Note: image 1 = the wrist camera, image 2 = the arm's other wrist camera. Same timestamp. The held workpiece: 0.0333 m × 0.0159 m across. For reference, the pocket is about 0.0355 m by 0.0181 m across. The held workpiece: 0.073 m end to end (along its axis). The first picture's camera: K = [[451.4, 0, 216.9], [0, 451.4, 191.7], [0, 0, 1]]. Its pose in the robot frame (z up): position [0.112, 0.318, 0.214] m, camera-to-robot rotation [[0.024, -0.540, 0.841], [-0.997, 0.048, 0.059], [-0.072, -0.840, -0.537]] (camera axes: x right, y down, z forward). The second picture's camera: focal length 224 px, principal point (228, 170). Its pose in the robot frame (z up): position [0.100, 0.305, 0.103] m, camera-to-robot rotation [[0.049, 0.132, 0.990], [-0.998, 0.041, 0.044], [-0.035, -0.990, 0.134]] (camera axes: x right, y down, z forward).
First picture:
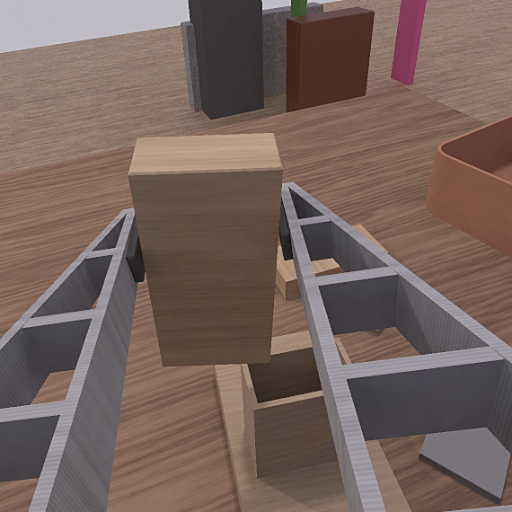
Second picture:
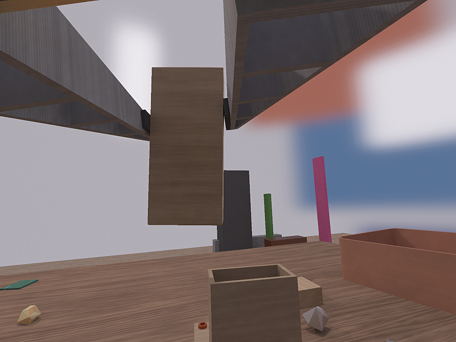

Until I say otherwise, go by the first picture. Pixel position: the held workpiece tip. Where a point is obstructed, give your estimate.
(215, 343)
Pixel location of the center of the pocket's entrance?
(299, 371)
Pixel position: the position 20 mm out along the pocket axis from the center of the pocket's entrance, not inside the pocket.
(300, 334)
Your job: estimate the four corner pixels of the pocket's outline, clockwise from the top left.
(246, 359), (335, 342), (355, 383), (257, 403)
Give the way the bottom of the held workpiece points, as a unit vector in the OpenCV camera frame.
[0.03, 0.80, 0.60]
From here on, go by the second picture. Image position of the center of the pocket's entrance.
(249, 272)
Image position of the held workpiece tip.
(188, 222)
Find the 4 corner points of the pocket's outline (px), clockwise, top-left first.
(211, 270), (277, 264), (291, 275), (214, 282)
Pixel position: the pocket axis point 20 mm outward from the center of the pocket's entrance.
(247, 230)
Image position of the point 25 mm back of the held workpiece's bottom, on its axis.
(189, 170)
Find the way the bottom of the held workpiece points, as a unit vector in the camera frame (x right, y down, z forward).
[0.00, 1.00, -0.06]
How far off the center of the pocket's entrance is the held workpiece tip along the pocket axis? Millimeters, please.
25.7 mm
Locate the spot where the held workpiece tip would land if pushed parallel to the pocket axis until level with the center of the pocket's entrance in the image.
(188, 278)
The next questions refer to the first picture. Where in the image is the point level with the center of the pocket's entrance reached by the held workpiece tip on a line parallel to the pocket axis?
(221, 391)
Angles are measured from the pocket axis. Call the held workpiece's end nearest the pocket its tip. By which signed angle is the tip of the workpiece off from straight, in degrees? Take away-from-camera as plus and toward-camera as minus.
+4°
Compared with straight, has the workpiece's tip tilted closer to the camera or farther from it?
Farther from the camera.
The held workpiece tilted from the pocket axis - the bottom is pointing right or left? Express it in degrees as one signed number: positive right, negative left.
-3
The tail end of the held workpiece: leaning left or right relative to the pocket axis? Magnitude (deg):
3 degrees right
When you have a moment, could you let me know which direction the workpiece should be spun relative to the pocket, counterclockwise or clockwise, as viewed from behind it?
Counterclockwise
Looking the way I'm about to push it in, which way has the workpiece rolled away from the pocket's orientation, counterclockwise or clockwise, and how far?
Clockwise, 9°.
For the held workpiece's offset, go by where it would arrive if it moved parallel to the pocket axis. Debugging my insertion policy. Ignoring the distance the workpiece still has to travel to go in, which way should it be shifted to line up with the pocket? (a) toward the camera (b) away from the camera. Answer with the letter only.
b
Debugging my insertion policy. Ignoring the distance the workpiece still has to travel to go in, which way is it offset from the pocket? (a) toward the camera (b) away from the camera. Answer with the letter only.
a
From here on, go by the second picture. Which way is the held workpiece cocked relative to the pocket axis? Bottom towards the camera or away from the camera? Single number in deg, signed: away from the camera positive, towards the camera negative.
4
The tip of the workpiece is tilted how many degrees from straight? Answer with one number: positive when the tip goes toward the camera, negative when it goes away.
-4°
